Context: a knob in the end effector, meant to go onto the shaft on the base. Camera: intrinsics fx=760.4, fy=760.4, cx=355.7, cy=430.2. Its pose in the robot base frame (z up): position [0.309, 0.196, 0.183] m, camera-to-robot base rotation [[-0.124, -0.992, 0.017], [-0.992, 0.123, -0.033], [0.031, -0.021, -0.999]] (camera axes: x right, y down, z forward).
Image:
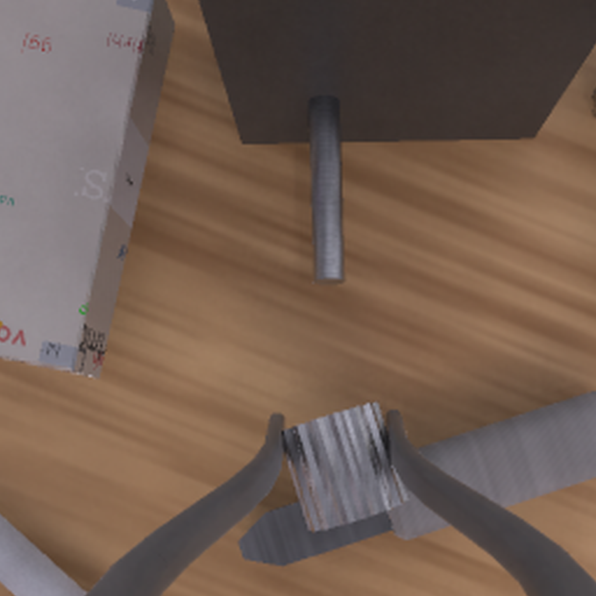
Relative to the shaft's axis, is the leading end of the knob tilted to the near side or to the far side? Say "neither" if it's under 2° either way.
neither
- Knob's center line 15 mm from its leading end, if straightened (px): (330, 489)
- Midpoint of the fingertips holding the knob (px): (335, 423)
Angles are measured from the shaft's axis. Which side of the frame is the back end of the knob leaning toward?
Right
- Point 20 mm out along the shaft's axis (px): (332, 376)
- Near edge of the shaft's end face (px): (329, 278)
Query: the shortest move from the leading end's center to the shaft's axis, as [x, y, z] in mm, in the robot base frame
[-0.1, -1.2, -1.2]
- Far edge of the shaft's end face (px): (329, 285)
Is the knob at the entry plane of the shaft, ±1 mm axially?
No
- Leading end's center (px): (328, 417)
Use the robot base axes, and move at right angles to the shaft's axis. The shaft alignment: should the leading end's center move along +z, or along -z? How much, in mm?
Hard to tell from this view: somewhere between 4 mm -z and 6 mm +z. A closer look or another angle would help.
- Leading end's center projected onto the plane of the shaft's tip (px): (323, 280)
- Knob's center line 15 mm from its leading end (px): (349, 485)
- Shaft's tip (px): (329, 281)
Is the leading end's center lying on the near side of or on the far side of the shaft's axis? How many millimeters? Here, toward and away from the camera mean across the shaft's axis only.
Can't tell exactly from this view: probably between 7 mm to the near side and 3 mm to the far side. A closer look or another angle would help.
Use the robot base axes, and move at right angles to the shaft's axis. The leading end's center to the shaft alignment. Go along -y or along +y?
-y
